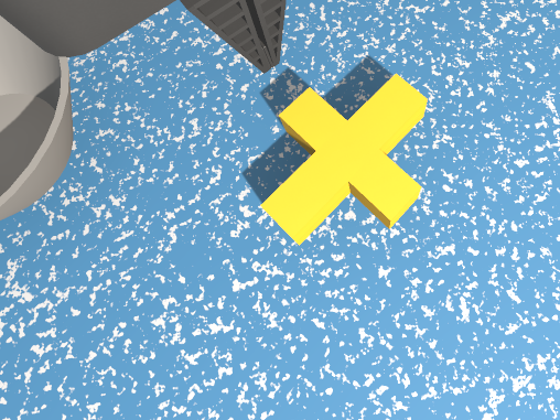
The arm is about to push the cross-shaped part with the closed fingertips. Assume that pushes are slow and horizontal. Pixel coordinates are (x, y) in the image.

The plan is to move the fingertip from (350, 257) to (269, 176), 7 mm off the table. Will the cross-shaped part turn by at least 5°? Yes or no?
Yes
